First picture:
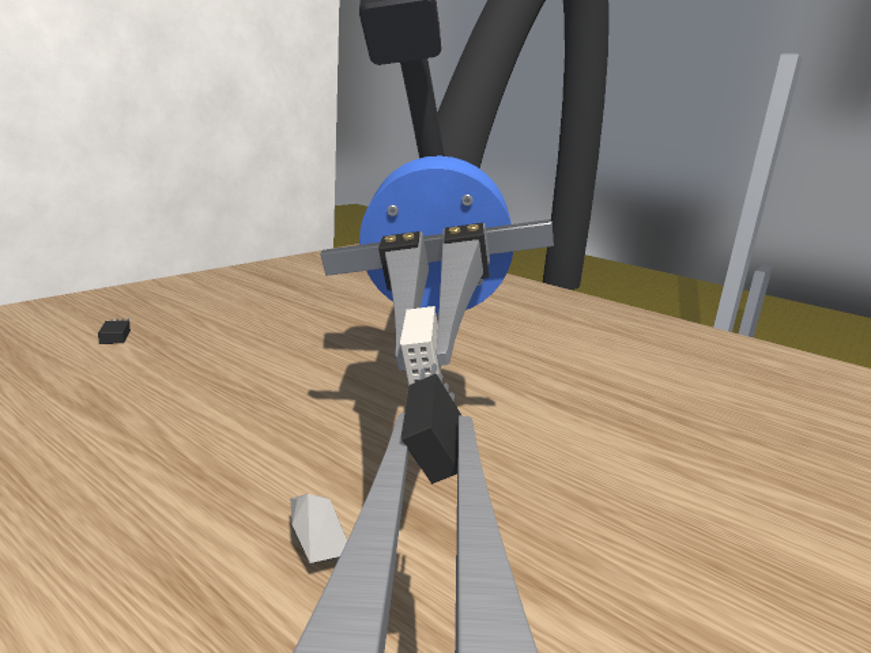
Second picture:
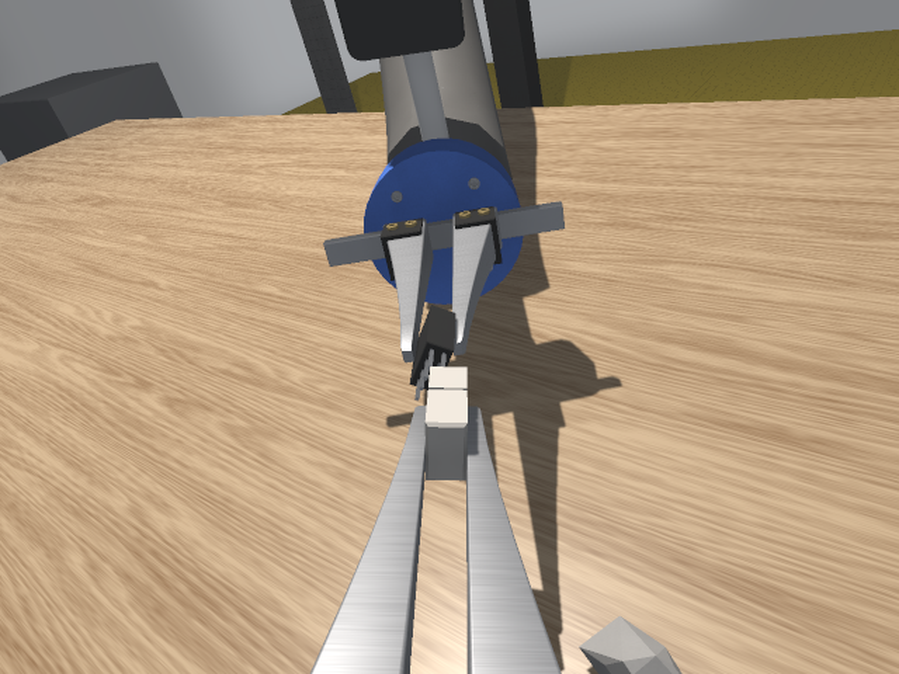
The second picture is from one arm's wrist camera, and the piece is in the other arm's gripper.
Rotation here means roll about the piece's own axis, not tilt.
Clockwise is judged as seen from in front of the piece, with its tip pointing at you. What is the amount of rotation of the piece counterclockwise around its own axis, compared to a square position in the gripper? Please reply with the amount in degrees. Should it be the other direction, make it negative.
-30
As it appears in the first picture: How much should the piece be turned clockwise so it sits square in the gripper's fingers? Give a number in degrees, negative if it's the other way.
+30
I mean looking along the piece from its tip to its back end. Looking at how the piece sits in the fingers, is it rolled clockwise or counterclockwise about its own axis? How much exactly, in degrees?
clockwise, 30°
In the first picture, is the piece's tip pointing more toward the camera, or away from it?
away
